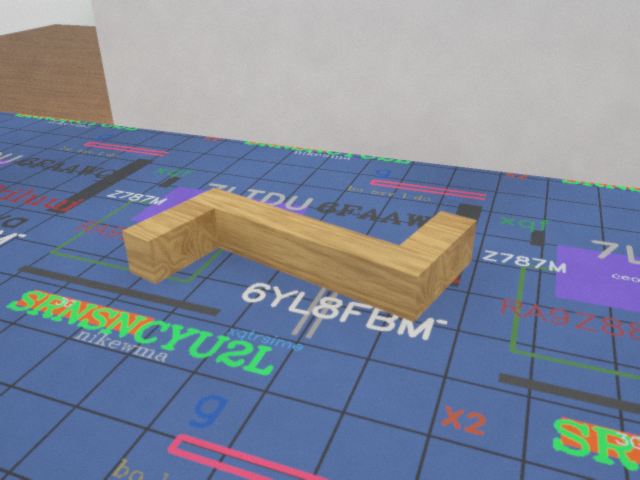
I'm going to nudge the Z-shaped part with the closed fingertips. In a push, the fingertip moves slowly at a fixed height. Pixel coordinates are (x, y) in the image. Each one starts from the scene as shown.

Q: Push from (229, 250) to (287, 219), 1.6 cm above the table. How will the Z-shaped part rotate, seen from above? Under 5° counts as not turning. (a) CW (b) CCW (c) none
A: a

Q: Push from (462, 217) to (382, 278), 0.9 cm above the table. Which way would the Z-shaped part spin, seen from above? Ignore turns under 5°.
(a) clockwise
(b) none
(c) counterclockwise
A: a

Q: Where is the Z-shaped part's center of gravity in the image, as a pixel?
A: (301, 246)

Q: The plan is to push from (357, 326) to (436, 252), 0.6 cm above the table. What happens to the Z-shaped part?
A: It slides, and turns counterclockwise by about 35° (seen from above).

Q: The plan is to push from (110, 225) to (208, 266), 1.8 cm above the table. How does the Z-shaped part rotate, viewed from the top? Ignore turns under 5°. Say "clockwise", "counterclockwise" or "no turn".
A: counterclockwise

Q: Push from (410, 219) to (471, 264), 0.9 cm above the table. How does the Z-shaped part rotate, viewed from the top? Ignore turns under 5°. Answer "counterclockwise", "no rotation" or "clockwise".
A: clockwise

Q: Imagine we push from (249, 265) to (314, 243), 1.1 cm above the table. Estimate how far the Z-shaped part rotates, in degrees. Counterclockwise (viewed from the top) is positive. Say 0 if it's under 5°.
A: 0

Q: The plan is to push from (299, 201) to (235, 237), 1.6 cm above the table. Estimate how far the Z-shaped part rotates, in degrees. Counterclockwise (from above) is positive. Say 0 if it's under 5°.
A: 25

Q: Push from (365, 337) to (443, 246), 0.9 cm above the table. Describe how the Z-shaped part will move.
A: It slides, and turns counterclockwise by about 35° (seen from above).

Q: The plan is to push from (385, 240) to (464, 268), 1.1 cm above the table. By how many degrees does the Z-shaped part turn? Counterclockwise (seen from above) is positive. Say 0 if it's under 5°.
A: -10
